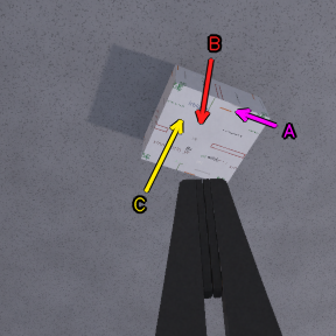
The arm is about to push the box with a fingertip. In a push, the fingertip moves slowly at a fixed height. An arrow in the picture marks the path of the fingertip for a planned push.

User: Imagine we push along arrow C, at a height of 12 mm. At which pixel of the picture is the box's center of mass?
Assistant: [201, 127]

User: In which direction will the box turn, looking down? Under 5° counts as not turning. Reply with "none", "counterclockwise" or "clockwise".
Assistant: clockwise
